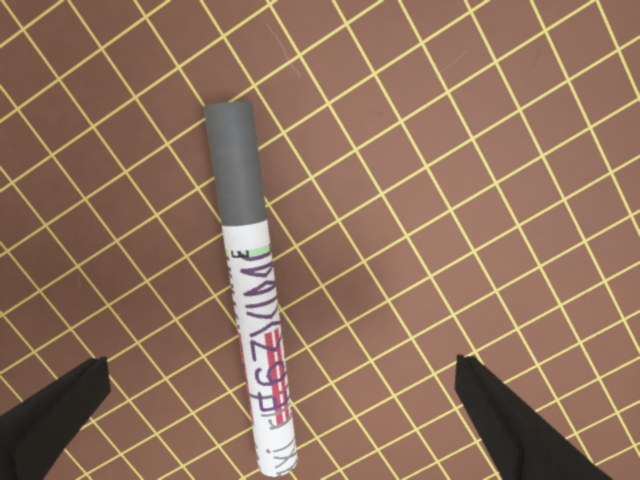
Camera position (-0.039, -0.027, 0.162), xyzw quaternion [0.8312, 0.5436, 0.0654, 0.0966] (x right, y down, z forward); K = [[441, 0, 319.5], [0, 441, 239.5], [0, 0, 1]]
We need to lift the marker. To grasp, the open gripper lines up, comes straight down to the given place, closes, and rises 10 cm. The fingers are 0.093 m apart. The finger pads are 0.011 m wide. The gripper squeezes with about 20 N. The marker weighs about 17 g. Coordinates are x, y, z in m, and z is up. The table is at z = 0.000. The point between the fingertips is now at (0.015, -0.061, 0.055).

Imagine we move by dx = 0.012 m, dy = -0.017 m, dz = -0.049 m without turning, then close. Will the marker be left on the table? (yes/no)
no
